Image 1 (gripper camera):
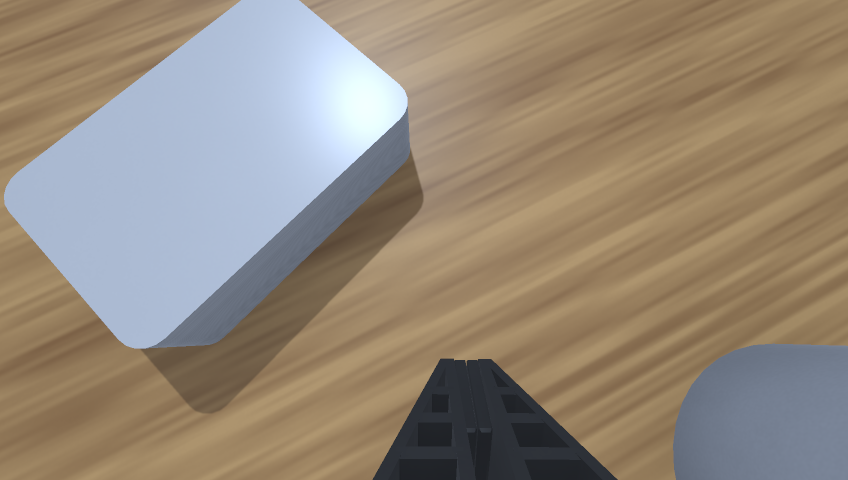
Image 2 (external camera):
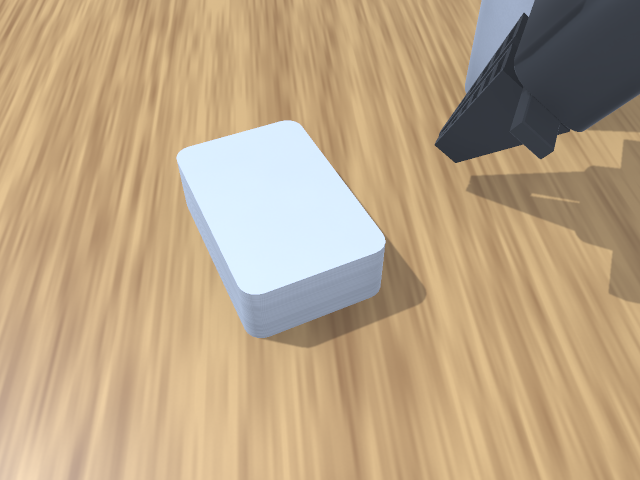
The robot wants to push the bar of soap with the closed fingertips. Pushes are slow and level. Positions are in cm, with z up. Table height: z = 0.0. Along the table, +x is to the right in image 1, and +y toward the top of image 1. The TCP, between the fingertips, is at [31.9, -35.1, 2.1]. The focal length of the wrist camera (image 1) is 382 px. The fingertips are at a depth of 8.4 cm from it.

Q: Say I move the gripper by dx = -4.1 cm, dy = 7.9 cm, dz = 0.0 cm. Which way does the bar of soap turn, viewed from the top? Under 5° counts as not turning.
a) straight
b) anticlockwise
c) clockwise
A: b
